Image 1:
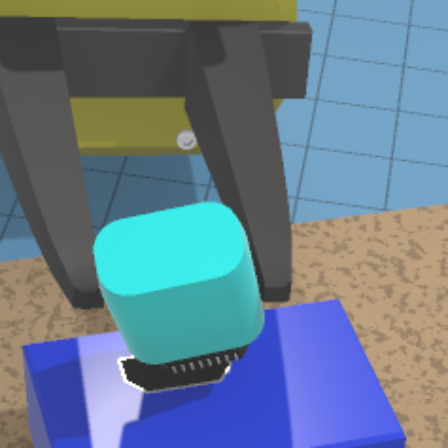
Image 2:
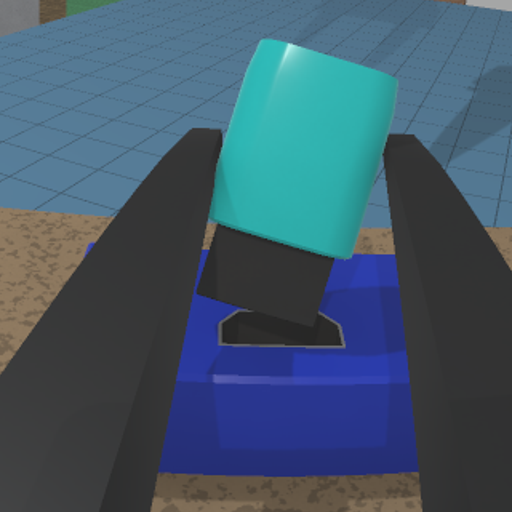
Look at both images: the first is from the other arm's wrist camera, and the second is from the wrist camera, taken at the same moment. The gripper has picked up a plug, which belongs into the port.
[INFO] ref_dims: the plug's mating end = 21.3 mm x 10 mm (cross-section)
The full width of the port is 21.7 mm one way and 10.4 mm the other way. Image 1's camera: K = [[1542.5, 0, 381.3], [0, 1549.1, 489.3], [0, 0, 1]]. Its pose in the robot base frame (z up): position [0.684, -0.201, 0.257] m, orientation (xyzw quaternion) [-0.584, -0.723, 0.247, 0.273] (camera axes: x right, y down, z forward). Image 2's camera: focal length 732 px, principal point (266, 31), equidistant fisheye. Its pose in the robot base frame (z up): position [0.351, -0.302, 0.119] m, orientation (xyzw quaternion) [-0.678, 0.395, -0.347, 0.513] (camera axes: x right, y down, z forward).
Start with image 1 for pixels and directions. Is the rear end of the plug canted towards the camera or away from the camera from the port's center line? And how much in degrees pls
towards, 26.7°

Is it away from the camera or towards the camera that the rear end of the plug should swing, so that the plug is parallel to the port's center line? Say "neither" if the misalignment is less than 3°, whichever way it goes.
away
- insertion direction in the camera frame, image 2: [-0.07, 0.97, 0.23]
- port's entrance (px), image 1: (177, 368)
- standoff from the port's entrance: 5.2 mm

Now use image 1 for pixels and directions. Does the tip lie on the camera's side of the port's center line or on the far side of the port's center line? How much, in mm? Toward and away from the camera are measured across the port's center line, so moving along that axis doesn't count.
far side, 2.0 mm

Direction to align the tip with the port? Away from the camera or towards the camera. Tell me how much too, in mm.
towards, 2.0 mm
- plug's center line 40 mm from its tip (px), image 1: (174, 263)
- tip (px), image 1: (202, 344)
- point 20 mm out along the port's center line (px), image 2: (289, 236)

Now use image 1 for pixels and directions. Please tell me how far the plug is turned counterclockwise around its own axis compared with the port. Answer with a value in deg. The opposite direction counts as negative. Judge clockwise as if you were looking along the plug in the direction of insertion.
-5.8

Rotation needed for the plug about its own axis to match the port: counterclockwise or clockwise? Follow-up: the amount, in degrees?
counterclockwise, 5.8°

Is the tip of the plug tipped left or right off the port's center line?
right
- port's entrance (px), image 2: (280, 328)
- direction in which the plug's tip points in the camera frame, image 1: [0.02, 0.27, 0.96]
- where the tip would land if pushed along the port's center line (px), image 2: (252, 329)
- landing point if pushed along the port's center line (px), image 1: (201, 363)
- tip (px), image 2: (253, 306)
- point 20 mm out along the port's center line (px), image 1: (178, 294)
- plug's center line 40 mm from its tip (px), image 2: (318, 97)
